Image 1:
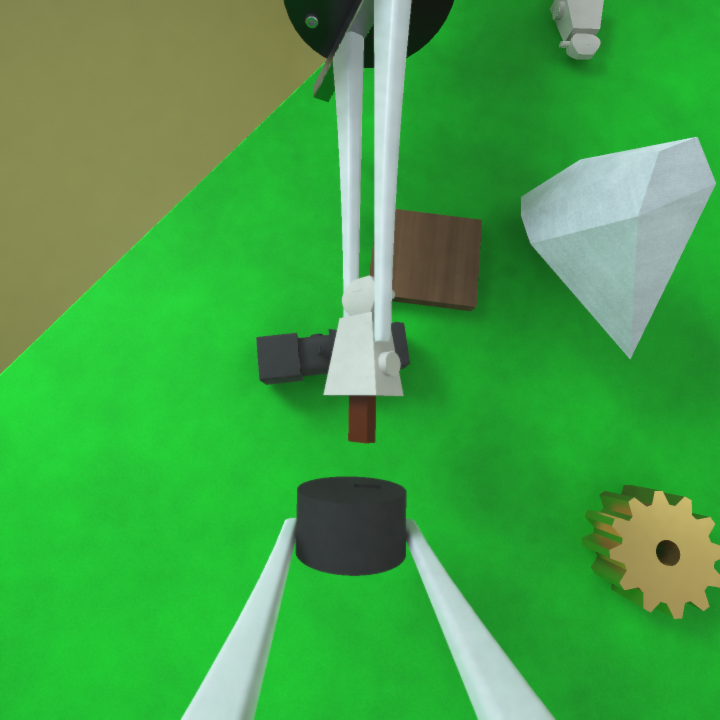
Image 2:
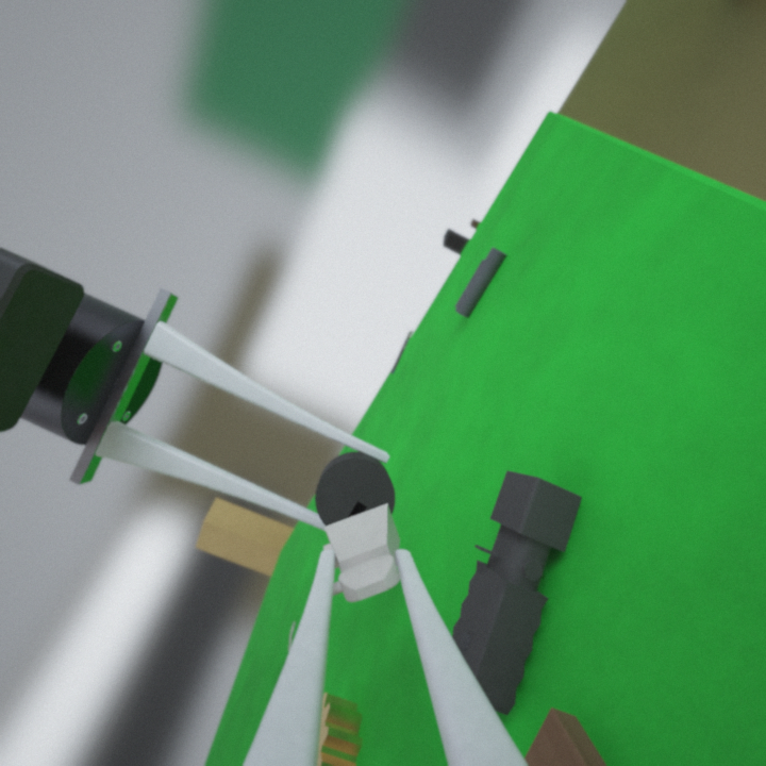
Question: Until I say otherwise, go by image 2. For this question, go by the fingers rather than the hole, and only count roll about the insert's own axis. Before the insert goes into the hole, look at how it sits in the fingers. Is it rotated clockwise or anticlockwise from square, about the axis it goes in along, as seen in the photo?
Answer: It's rotated anticlockwise from square.

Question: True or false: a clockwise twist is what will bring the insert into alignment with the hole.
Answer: False

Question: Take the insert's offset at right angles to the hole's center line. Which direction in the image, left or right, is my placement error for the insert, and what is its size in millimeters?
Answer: Right, 1.2 mm

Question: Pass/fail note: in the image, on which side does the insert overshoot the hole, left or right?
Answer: Right

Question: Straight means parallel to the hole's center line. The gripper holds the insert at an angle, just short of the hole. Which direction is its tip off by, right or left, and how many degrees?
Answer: Left, 1.7 degrees

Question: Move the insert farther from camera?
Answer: Yes

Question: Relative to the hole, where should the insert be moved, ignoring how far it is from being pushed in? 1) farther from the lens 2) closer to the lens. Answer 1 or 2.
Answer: 1
